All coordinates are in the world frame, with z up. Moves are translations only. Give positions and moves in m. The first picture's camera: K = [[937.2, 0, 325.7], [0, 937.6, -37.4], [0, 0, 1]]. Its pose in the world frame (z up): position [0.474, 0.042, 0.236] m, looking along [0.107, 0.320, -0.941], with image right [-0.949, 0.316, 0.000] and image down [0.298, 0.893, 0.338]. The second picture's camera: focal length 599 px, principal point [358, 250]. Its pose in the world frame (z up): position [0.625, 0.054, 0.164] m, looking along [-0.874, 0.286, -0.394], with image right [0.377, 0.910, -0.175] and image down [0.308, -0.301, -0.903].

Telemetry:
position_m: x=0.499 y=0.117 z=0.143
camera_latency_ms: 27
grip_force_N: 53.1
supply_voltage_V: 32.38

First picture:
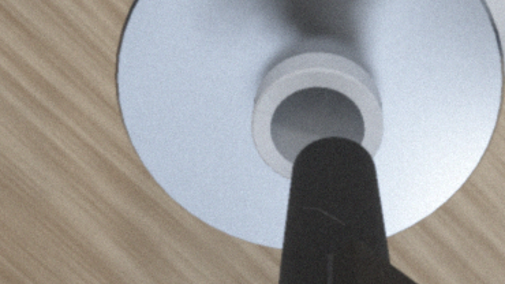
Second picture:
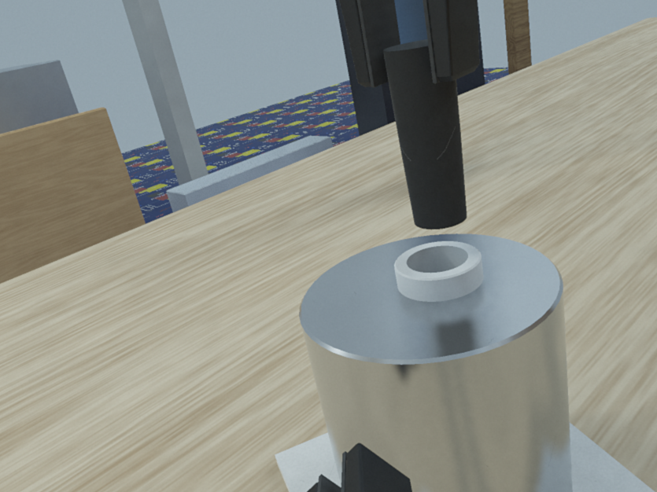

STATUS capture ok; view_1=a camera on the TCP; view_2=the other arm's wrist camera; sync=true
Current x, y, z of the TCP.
x=0.499 y=0.117 z=0.143

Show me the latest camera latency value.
27 ms

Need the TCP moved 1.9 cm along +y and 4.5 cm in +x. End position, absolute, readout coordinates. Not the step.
x=0.544 y=0.136 z=0.143
